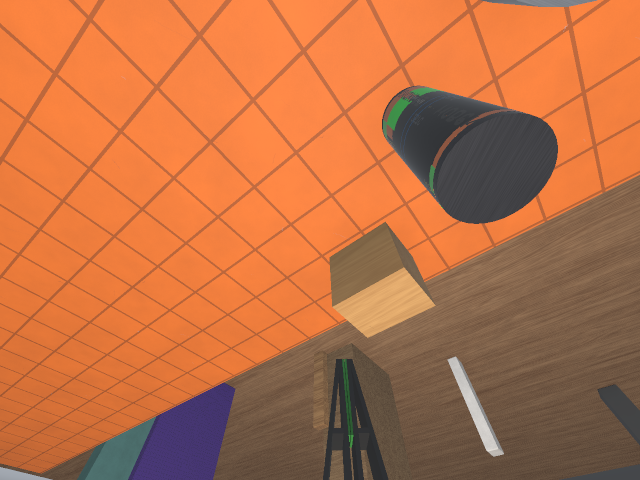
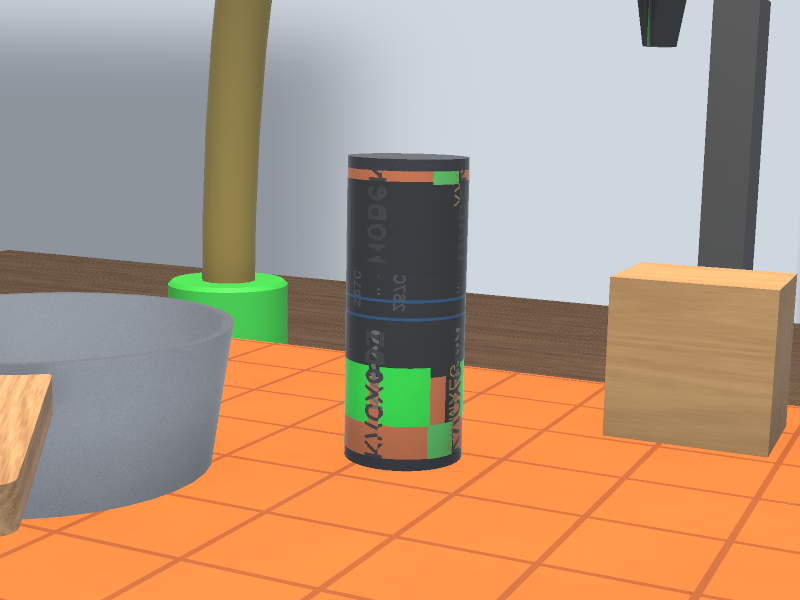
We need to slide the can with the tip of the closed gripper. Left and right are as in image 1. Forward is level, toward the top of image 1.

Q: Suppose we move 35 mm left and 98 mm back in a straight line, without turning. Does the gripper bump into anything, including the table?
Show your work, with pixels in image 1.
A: Path of the gripper's tip: (343, 365) to (284, 447)
Height above the table: 181 mm to 181 mm
Nothing is in the way.
Answer: No
